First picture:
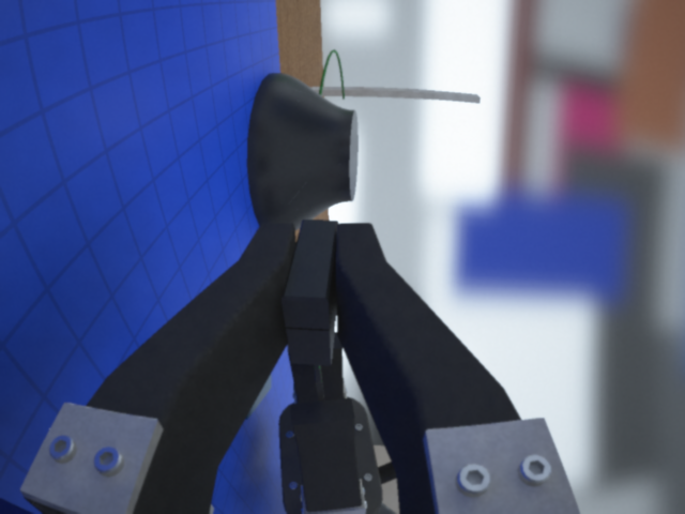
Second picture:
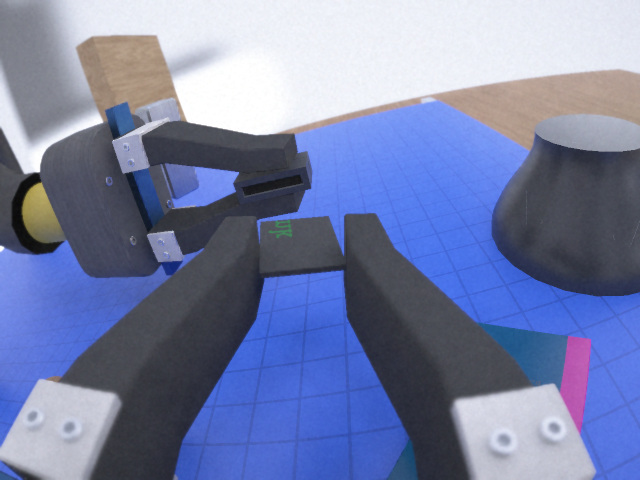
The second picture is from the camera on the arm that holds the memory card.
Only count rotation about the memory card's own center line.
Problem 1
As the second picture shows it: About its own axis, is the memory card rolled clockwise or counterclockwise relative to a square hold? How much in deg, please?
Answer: 0°

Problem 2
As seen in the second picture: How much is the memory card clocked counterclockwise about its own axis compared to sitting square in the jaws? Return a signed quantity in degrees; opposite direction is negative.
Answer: 0

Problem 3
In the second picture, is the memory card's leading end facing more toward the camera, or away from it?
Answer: away
